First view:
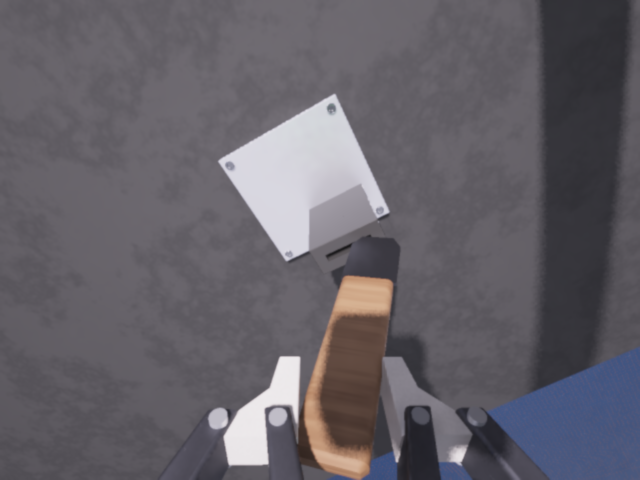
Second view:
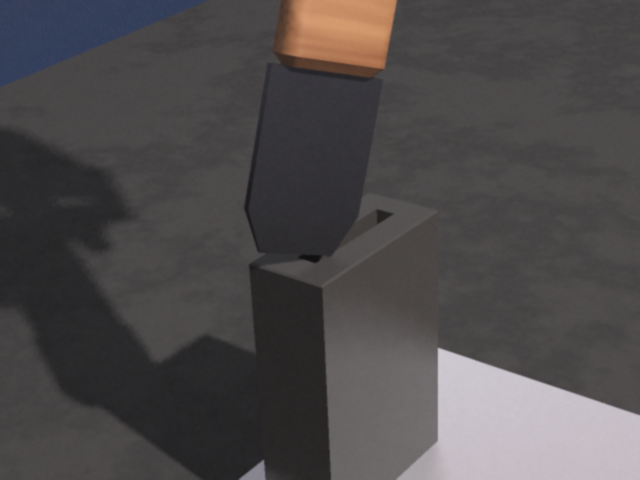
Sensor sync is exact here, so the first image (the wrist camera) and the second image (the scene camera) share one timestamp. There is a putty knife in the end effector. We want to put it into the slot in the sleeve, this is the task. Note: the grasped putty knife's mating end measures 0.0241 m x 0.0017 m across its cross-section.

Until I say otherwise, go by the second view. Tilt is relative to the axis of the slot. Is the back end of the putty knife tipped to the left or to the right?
right
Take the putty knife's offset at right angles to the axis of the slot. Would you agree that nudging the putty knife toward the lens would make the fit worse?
Yes
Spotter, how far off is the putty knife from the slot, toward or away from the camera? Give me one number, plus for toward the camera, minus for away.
+12.6 mm
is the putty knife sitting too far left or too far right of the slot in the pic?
too far left
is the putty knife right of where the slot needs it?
no
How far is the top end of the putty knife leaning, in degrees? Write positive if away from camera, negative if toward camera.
+14°
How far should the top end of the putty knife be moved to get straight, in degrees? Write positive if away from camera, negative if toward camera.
-14°
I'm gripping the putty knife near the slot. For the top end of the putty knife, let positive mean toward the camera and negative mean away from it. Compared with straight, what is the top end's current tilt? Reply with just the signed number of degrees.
-14
